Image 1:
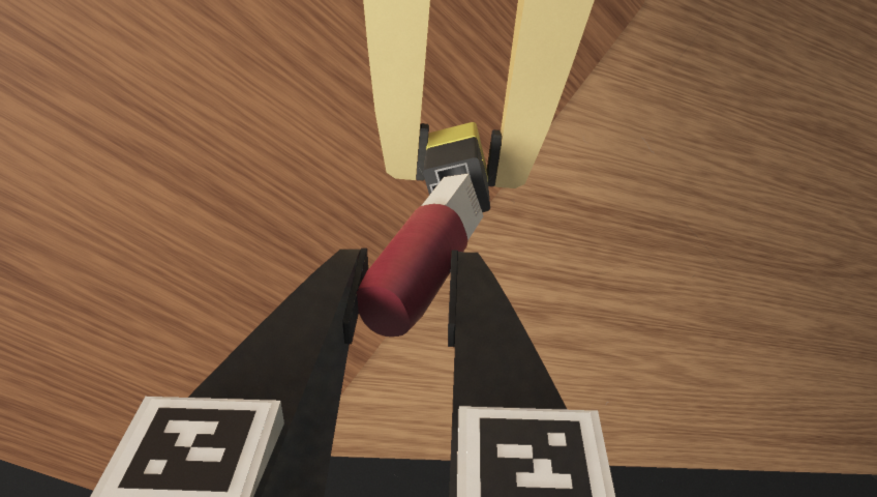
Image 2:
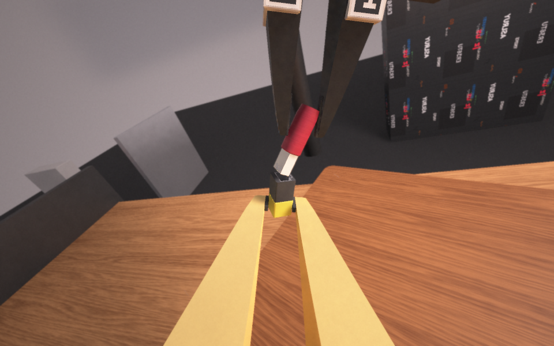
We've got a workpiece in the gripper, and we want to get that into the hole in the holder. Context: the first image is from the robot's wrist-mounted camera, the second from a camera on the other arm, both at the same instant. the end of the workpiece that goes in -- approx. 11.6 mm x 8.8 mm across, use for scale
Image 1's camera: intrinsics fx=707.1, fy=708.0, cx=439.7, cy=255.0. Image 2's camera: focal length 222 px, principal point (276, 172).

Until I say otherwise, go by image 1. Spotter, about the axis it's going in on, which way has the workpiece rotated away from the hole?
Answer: Counterclockwise
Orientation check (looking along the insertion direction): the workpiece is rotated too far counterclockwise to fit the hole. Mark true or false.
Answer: True
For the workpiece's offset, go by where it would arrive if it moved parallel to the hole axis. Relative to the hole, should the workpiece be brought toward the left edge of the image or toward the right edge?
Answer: It should be brought toward the left edge.
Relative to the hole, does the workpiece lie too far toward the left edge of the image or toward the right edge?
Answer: It lies too far toward the right edge.
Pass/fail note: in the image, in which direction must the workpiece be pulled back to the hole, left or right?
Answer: Left
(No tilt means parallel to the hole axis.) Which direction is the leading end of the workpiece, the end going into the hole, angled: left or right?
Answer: right
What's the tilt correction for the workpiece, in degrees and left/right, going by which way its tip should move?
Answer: 21° left
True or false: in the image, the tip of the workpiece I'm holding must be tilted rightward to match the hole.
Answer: False
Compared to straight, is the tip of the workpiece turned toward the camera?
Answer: Yes
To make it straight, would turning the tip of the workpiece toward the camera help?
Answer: No
